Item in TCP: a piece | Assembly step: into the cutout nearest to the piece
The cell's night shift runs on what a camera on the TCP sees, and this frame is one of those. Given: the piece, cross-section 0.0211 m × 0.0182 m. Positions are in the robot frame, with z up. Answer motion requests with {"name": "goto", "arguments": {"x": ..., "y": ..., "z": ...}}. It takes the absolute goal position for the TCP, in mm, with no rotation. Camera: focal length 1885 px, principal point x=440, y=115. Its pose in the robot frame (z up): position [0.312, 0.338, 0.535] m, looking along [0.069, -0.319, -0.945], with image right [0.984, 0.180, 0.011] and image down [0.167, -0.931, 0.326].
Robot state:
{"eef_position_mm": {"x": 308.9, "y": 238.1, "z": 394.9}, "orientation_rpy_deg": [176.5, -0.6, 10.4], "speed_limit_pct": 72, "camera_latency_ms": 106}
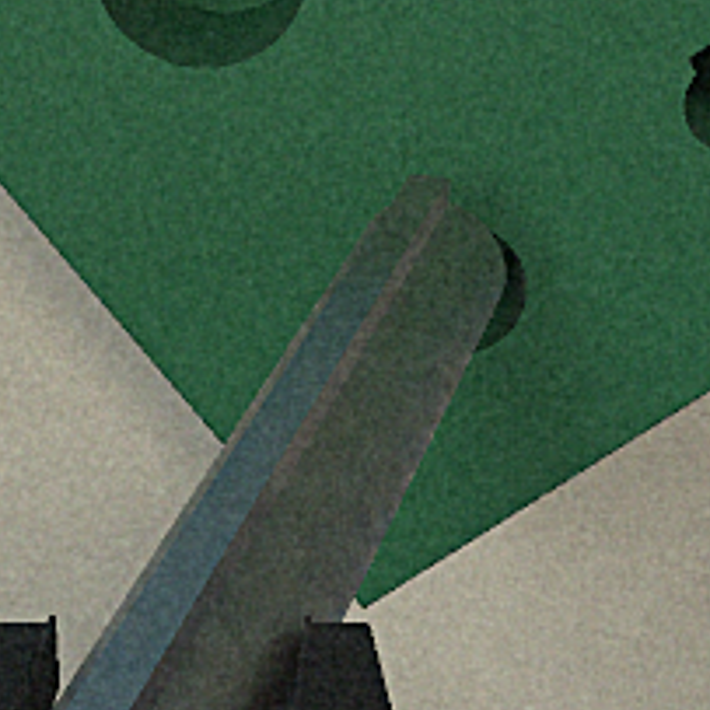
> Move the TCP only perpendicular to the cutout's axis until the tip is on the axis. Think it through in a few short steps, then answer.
Now at {"x": 308.9, "y": 238.1, "z": 394.9}
Move by {"x": 4.5, "y": -8.2, "z": 0.0}
x: 308.9 + 4.5 = 313.4
y: 238.1 - 8.2 = 229.9
z: 394.9 + 0.0 = 394.9
Answer: {"name": "goto", "arguments": {"x": 313.4, "y": 229.9, "z": 394.9}}
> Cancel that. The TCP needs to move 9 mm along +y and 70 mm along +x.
{"name": "goto", "arguments": {"x": 378.9, "y": 247.1, "z": 394.9}}
